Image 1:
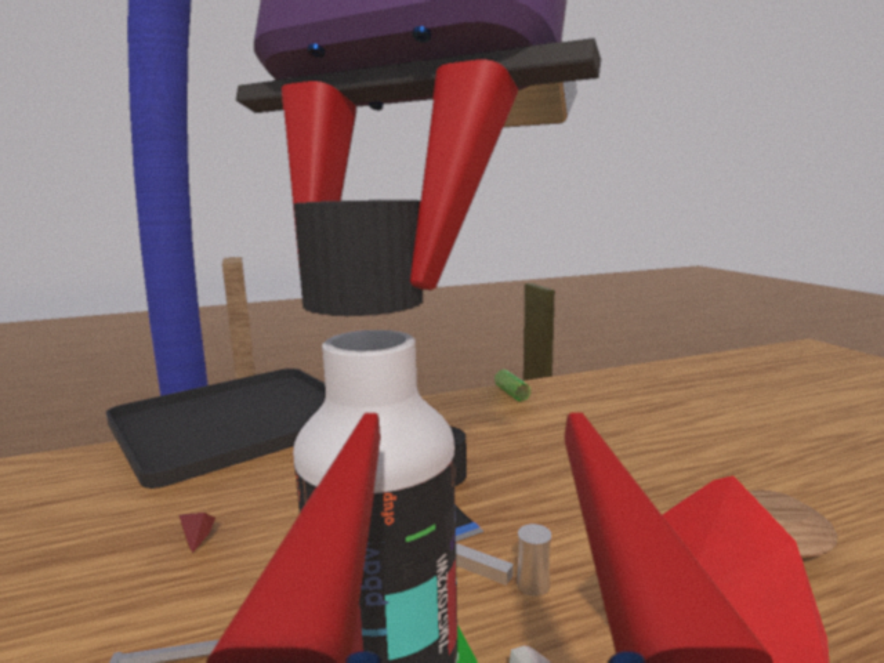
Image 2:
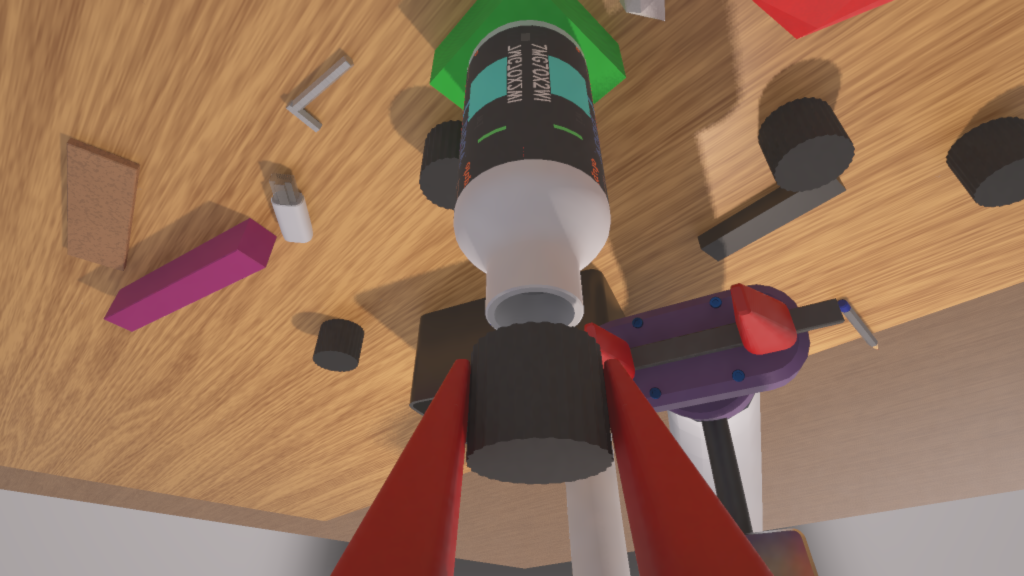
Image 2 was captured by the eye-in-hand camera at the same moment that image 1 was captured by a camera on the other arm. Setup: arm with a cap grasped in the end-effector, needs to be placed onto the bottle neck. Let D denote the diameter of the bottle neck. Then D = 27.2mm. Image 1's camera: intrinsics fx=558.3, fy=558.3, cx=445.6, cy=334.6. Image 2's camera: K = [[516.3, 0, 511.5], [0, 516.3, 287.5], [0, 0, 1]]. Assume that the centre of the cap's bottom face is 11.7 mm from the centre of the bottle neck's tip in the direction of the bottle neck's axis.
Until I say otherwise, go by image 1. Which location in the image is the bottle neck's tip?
(369, 340)
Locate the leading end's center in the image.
(363, 303)
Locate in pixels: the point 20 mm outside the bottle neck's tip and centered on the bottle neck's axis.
(365, 273)
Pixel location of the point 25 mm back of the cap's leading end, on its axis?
(358, 214)
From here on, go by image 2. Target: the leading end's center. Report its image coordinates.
(535, 355)
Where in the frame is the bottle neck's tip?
(534, 315)
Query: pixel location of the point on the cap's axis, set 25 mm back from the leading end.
(539, 448)
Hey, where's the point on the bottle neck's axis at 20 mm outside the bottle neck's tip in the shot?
(536, 381)
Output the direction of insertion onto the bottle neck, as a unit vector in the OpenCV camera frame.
[0.00, -0.81, 0.59]
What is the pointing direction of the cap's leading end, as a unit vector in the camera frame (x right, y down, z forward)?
[0.00, -0.81, 0.59]
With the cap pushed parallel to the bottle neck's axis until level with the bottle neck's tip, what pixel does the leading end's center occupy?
(534, 318)
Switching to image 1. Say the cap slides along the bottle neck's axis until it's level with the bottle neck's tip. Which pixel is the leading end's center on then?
(366, 342)
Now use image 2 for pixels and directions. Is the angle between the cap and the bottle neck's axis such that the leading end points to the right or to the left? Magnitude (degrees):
0°
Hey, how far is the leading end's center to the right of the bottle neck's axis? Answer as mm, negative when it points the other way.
0.1
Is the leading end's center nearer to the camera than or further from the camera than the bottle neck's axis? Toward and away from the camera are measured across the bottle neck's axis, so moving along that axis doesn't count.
Further
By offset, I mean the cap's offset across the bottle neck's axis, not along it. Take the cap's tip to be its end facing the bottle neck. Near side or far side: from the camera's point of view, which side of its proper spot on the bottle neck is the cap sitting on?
Far side
